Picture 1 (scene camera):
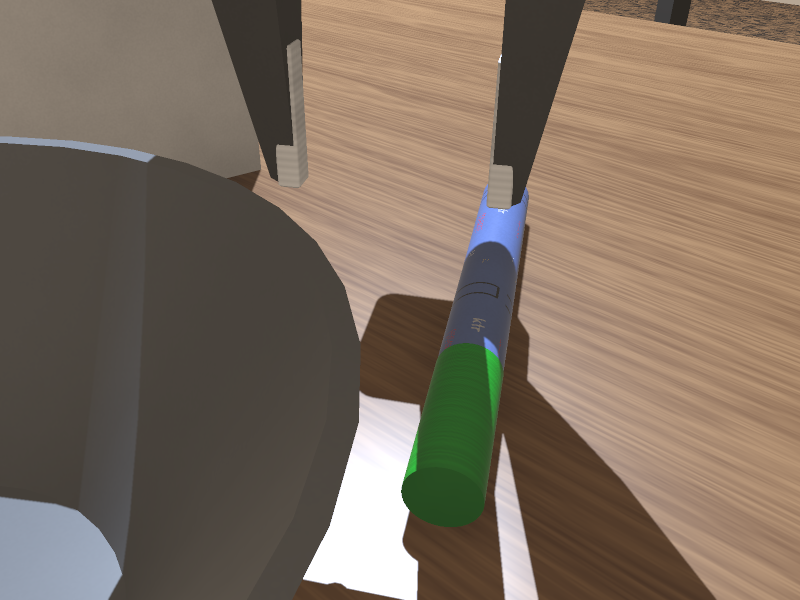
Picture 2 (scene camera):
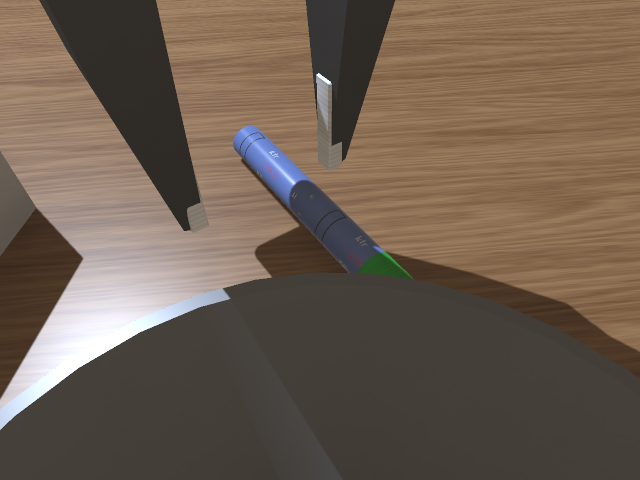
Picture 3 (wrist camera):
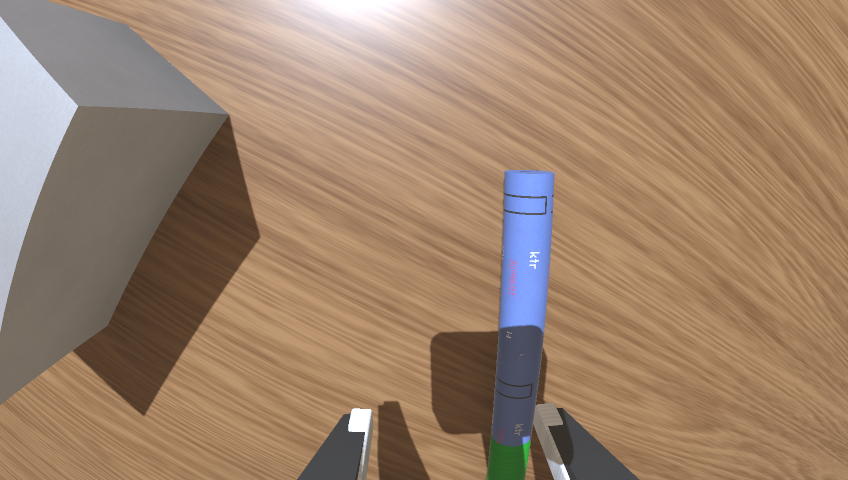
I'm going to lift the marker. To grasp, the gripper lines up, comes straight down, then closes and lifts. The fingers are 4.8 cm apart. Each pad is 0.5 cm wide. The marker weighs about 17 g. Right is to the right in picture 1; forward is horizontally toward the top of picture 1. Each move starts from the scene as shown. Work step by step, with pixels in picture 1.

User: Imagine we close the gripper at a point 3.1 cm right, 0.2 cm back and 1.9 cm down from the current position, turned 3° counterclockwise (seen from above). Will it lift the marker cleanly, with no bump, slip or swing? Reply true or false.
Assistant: Open fingertips: (419, 252) and (600, 268)
Their height above the table: 1.9 cm
Way in: clear.
Between the pads: nothing. They close 0.3 cm short of it.
Answer: false

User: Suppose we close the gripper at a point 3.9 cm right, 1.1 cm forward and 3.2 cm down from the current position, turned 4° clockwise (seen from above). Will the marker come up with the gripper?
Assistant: Open fingertips: (447, 266) and (611, 291)
Their height above the table: 0.6 cm
Way in: clear.
The fingers overlap it by 1.0 cm from their tips.
Width at the pads: 1.6 cm
Once gripped, the pads press on it about 5° from head-on.
Weight: about 17 g
Center of mass: (483, 304), 2.1 cm horizontally from the middle of where it's gripped
The pads can hold that.
Answer: Yes

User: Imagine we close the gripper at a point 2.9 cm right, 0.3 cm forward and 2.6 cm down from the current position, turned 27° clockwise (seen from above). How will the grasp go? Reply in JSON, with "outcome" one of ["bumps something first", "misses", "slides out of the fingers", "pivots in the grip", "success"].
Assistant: Open fingertips: (429, 246) and (573, 303)
Their height above the table: 1.2 cm
Way in: clear.
The fingers overlap it by 0.4 cm from their tips.
They meet a corner or a slope.
That's too steep for friction to hold.
Answer: {"outcome": "slides out of the fingers"}

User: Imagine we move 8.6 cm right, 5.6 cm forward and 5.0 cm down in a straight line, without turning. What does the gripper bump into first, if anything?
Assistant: Path of the gripper's tip: (394, 192) to (633, 257)
Height above the table: 3.8 cm to -1.2 cm
After 6.6 cm, a finger hits the marker at (476, 221).
Answer: The marker

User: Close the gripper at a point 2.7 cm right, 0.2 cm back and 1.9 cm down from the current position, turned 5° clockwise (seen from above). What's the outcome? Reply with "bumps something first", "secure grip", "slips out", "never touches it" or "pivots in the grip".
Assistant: Open fingertips: (409, 248) and (586, 275)
Their height above the table: 1.9 cm
Way in: clear.
Between the pads: nothing. They close 0.3 cm short of it.
Answer: never touches it
